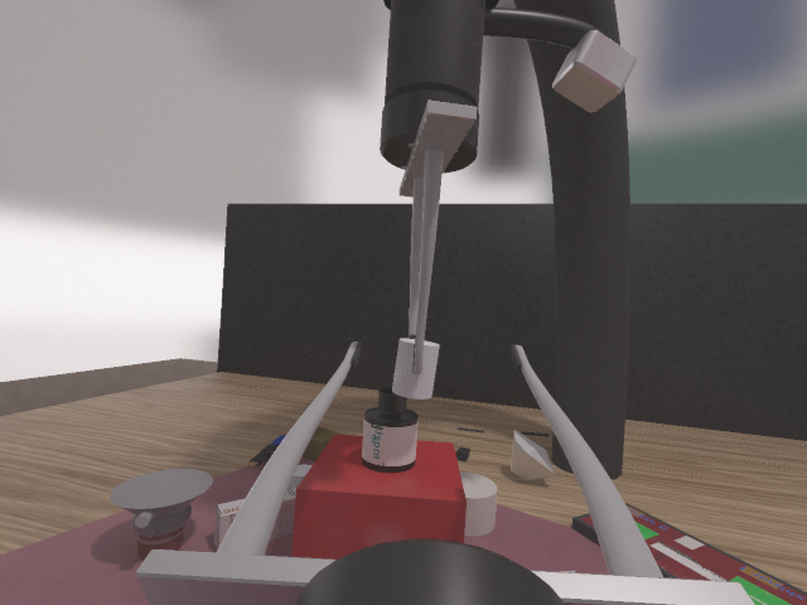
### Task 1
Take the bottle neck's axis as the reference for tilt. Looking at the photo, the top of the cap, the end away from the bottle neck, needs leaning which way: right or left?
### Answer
left
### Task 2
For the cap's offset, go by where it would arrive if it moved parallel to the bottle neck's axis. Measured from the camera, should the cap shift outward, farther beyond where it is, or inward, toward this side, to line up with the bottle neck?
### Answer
Outward
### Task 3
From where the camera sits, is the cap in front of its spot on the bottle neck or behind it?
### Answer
in front
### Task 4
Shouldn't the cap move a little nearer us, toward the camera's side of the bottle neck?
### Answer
No
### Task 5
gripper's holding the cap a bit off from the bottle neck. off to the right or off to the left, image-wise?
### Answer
to the right
